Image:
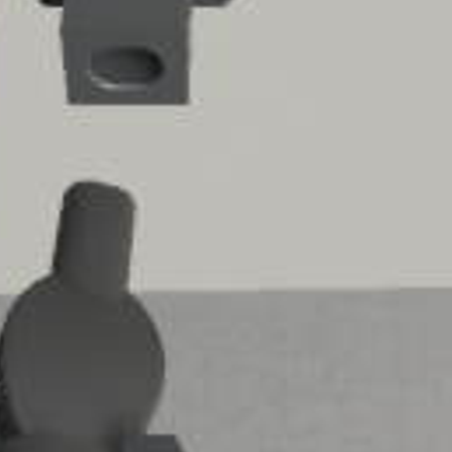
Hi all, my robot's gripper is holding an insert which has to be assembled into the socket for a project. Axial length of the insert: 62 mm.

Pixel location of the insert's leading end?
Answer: x=99, y=201
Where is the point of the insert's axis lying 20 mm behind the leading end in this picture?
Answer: x=81, y=338
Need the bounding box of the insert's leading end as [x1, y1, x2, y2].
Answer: [63, 178, 135, 224]
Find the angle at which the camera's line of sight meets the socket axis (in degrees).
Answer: 43
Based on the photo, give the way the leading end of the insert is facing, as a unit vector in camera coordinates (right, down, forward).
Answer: [0.01, -0.54, 0.84]
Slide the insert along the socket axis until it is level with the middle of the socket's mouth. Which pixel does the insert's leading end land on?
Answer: x=112, y=75
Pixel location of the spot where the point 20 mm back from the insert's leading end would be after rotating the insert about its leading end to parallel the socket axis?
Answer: x=83, y=361
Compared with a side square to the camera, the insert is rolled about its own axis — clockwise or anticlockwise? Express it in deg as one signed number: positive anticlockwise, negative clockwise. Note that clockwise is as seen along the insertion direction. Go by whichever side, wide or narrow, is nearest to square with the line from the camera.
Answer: -10
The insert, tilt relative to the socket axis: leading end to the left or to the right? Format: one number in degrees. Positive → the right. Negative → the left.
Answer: 1
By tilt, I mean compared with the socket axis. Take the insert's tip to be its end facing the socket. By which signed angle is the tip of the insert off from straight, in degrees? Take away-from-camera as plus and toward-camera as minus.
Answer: +9°
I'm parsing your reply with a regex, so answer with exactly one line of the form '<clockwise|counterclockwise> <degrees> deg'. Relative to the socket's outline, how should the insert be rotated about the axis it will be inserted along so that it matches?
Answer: counterclockwise 19 deg
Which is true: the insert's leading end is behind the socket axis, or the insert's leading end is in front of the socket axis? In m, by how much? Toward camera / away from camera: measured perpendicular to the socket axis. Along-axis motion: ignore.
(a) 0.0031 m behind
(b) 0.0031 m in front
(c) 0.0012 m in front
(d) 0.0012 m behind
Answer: d
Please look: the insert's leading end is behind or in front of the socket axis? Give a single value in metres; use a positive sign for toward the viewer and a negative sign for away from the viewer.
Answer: -0.0012
